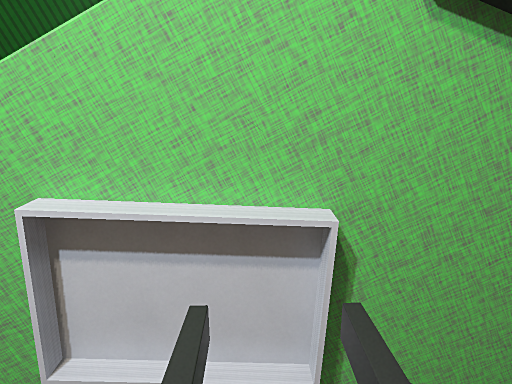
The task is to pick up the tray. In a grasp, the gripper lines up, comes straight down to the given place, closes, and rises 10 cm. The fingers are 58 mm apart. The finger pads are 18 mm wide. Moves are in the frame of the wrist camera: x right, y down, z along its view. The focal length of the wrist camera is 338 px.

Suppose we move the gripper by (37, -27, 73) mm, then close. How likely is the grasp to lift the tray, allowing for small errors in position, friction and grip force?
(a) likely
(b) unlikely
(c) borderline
a

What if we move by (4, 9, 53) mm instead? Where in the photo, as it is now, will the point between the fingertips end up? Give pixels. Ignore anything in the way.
(277, 303)

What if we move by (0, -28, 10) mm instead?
(274, 253)

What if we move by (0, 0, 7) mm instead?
(274, 316)

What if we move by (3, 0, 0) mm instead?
(282, 322)

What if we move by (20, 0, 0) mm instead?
(321, 322)

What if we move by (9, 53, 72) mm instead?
(283, 360)

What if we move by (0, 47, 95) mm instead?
(267, 336)
